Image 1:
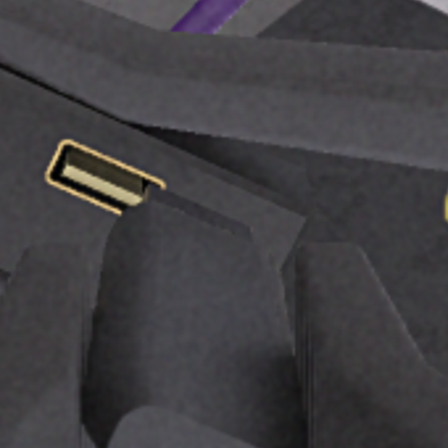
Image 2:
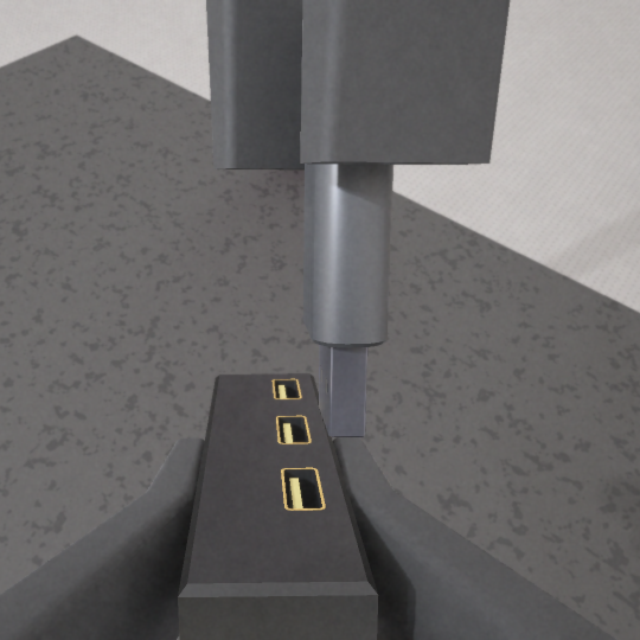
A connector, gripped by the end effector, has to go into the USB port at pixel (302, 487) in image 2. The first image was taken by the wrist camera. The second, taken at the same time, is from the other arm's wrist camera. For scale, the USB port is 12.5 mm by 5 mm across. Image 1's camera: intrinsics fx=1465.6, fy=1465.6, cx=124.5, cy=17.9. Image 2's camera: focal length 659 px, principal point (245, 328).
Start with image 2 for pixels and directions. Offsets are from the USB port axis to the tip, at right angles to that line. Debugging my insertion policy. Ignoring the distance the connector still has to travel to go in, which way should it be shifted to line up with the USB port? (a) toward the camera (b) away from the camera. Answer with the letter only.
b

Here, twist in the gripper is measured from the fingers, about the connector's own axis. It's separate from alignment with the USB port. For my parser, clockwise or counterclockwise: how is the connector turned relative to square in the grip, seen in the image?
clockwise

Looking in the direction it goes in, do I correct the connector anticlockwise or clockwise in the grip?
anticlockwise

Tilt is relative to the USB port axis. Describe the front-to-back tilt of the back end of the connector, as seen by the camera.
Leaning away from the camera

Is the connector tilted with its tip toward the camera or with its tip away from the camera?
It's tilted 2° with its tip toward the camera.

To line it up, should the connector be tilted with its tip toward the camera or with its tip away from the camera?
Tilt it 2° with its tip away from the camera.

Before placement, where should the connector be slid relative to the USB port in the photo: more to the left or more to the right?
It should be slid more to the left.

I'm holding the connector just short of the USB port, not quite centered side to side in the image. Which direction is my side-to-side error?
Rightward.
